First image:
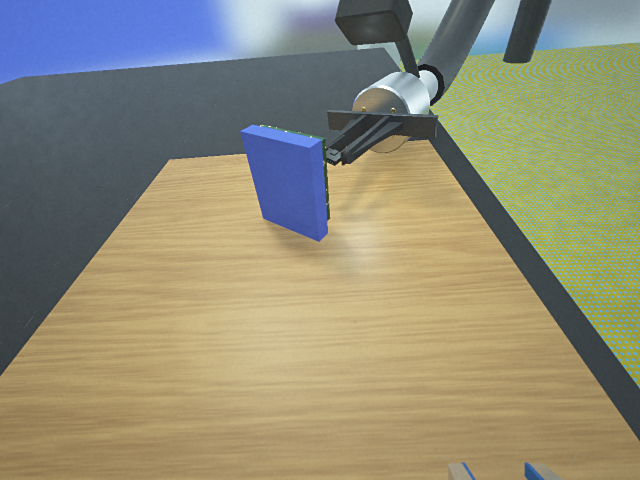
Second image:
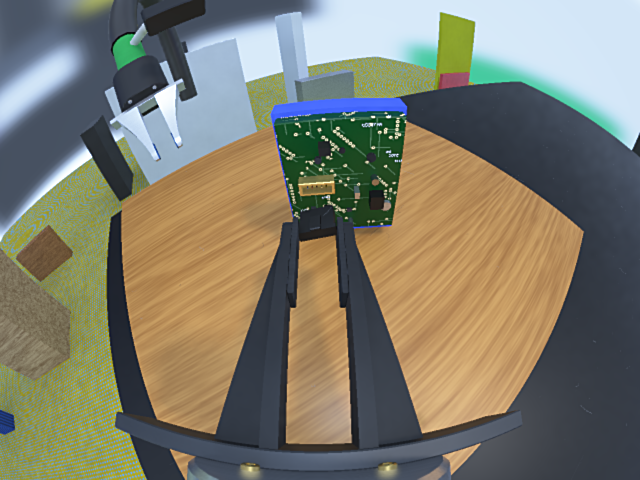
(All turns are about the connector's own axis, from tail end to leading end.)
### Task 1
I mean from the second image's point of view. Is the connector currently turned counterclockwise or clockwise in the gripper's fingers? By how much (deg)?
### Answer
Counterclockwise, 16°

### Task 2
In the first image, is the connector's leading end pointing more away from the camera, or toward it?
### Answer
Toward
